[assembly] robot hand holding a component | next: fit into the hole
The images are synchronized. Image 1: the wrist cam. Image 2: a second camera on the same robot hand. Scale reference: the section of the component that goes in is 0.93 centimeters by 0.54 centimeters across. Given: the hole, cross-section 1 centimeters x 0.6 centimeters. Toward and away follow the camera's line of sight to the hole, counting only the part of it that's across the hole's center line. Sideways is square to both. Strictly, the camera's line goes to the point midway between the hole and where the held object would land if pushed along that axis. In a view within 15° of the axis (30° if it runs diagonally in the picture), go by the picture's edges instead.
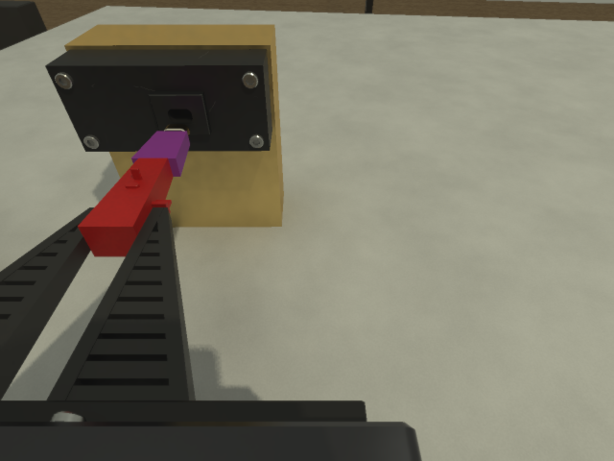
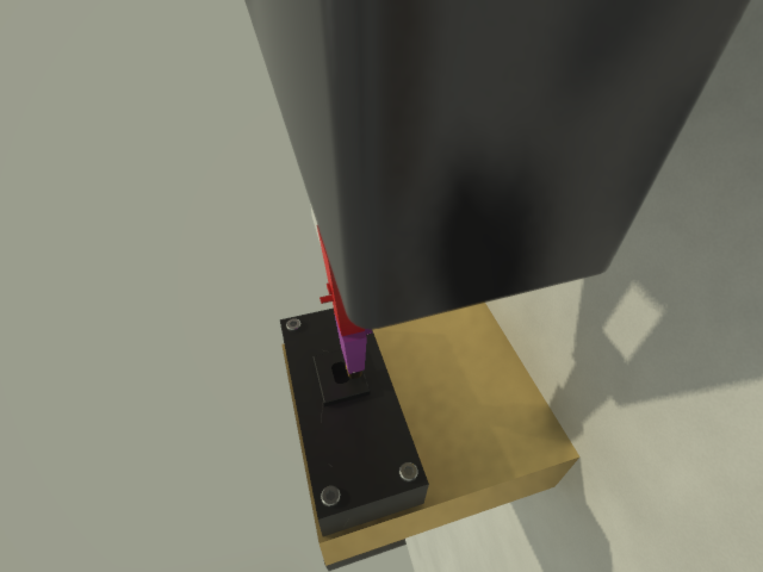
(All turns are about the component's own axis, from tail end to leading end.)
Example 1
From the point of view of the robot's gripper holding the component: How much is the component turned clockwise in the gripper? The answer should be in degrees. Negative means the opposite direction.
0
